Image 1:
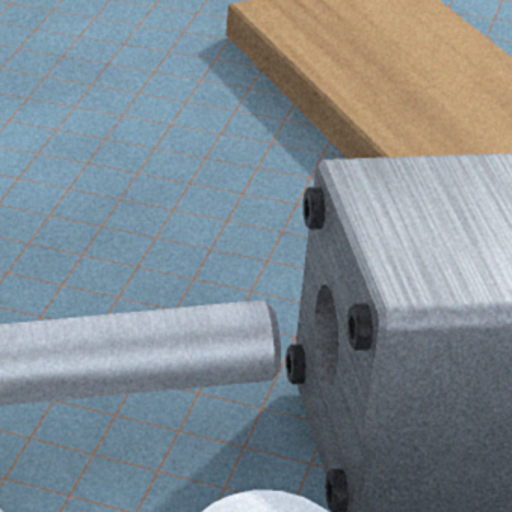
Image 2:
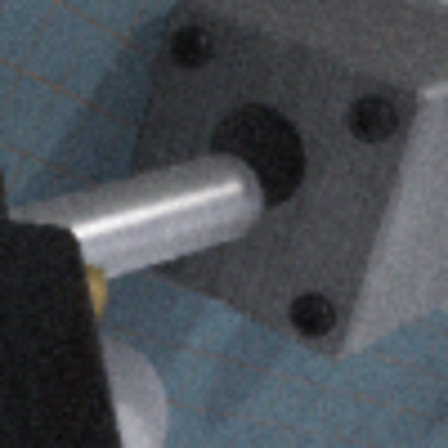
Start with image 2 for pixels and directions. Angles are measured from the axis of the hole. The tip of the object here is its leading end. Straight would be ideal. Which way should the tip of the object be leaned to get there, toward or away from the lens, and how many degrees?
Away from the lens, 3°
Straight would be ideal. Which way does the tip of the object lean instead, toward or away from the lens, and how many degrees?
Toward the lens, 3°
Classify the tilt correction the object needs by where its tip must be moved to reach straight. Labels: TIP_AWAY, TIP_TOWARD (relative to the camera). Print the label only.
TIP_AWAY
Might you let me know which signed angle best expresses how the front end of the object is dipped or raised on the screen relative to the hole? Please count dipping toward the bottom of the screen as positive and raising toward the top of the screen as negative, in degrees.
+3°
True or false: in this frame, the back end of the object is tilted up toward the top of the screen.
True
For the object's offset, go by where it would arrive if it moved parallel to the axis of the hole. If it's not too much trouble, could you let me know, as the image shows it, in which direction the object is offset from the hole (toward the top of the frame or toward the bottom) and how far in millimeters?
Toward the bottom of the frame, 3.5 mm
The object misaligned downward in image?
Yes
